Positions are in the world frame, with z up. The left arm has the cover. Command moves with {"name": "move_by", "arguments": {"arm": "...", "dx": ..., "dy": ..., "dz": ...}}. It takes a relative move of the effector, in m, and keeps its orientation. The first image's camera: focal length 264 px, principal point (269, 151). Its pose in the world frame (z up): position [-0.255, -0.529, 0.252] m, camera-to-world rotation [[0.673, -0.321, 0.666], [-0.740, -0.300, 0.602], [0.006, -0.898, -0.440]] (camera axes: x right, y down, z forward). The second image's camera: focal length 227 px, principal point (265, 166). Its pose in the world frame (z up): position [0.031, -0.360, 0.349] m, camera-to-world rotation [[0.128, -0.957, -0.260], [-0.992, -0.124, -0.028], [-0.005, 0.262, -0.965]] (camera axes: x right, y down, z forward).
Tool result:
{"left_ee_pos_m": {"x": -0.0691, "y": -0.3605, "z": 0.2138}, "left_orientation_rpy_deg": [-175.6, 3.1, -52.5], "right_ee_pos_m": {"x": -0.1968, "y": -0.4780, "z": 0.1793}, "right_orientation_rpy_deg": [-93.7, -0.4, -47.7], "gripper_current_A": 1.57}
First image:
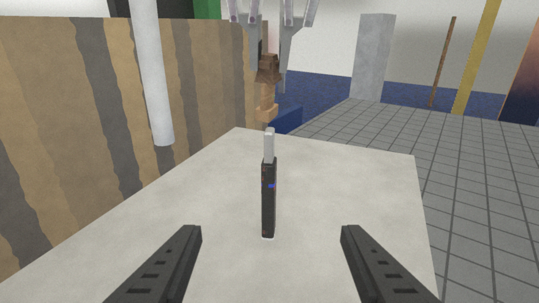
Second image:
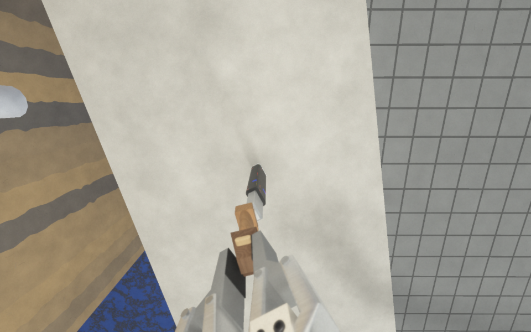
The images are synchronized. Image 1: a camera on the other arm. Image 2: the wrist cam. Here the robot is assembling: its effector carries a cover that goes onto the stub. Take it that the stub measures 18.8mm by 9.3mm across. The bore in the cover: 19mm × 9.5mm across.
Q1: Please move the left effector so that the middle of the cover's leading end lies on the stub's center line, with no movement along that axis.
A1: {"name": "move_by", "arguments": {"arm": "left", "dx": -0.0023, "dy": -0.0060, "dz": 0.0000}}

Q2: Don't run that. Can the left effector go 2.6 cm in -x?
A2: {"name": "move_by", "arguments": {"arm": "left", "dx": -0.0260, "dy": 0.0000, "dz": 0.0000}}
